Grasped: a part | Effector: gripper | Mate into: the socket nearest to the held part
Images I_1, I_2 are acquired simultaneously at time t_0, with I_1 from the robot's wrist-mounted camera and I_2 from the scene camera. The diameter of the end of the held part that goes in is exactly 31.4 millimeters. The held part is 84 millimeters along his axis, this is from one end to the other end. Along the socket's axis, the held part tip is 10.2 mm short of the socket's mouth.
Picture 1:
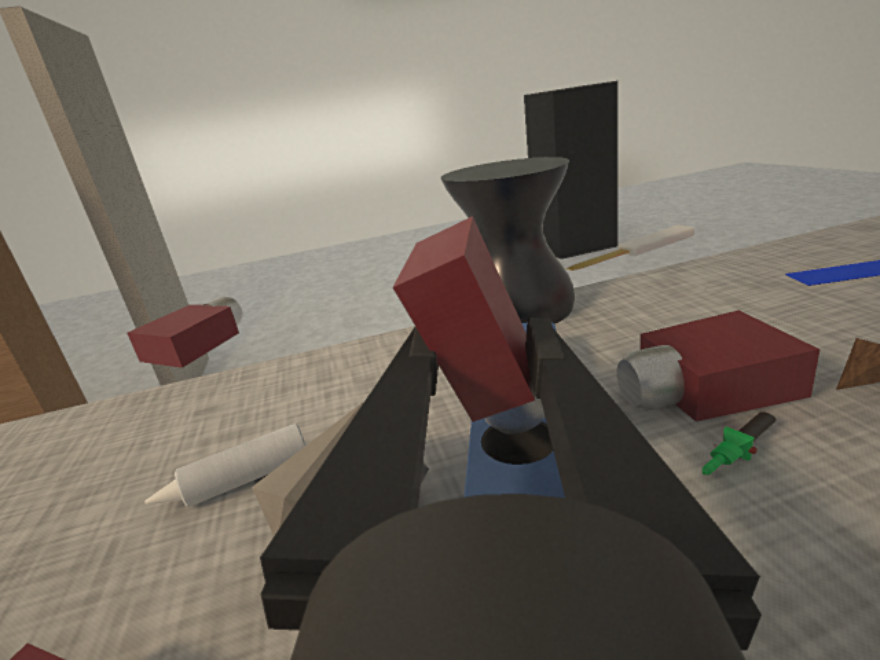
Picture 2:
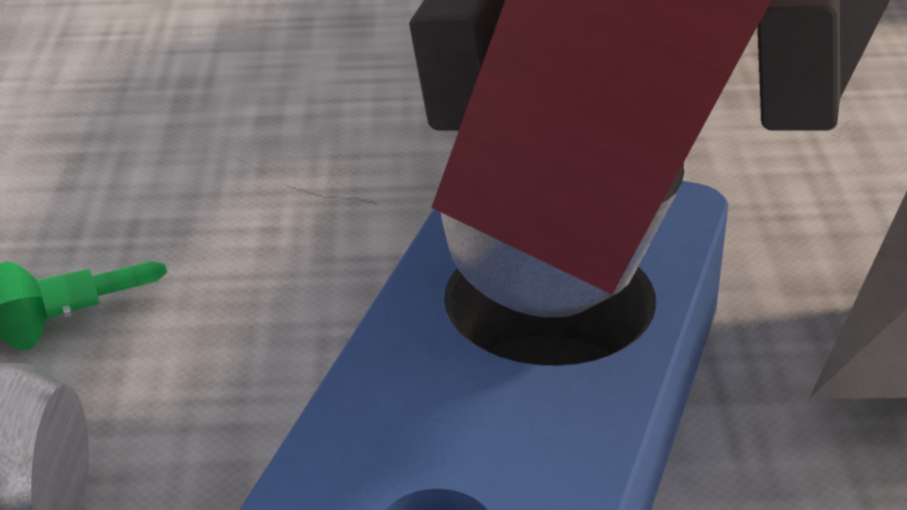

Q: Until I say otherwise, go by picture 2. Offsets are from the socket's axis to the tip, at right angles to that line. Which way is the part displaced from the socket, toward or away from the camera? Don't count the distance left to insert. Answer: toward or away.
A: toward
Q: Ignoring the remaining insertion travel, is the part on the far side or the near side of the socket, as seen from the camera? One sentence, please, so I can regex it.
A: It is on the near side.
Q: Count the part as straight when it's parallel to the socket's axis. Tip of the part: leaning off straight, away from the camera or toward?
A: Away
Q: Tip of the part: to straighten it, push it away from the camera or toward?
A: Toward
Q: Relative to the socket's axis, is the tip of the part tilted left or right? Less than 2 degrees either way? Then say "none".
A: left
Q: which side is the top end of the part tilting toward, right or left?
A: right
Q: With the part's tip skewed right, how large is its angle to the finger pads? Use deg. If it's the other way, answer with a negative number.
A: -27
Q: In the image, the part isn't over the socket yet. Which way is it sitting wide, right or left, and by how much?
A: Left, 3.7 mm
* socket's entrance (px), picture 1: [518, 439]
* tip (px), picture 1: [522, 414]
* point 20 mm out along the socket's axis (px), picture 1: [515, 401]
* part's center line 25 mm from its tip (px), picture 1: [499, 369]
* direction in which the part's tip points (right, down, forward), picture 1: [0.45, 0.82, 0.35]
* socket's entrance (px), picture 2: [549, 296]
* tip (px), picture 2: [526, 257]
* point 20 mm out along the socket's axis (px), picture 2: [552, 192]
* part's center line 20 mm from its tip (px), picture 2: [571, 158]
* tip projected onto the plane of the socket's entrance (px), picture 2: [526, 309]
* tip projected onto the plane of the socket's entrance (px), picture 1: [524, 433]
